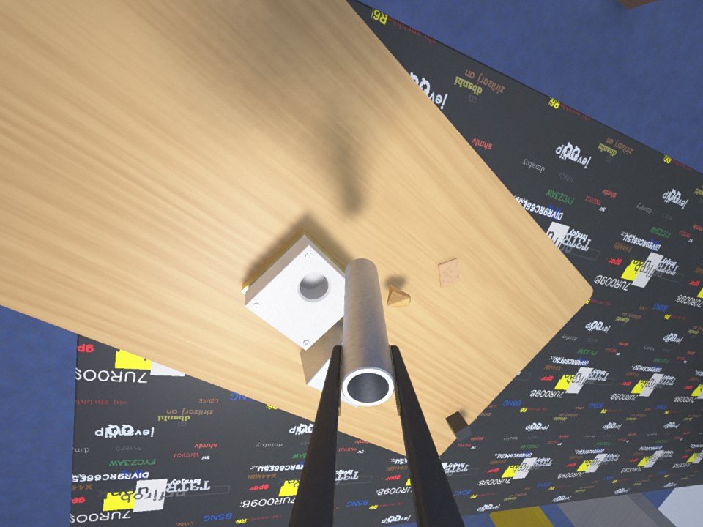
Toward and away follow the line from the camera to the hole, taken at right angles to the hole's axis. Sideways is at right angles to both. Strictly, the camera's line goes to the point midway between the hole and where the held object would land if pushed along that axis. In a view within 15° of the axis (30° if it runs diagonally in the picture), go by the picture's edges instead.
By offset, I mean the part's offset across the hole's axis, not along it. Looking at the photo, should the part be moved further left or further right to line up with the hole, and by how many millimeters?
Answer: Further left, 32.3 mm
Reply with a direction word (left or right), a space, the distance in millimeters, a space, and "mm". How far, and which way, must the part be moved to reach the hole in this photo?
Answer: left 32.3 mm
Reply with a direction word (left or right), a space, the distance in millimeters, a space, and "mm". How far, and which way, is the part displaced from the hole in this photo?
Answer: right 32.3 mm
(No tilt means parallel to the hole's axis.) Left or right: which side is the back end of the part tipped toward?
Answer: Left
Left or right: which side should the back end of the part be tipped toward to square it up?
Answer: Right
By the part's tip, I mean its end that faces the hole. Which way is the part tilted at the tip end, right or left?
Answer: Right
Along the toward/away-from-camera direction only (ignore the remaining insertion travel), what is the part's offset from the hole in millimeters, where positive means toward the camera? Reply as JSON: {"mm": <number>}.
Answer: {"mm": 8.0}
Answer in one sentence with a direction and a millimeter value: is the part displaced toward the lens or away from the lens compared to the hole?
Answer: It is displaced 8.0 mm toward the lens.
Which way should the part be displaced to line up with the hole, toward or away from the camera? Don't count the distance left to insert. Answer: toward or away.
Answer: away
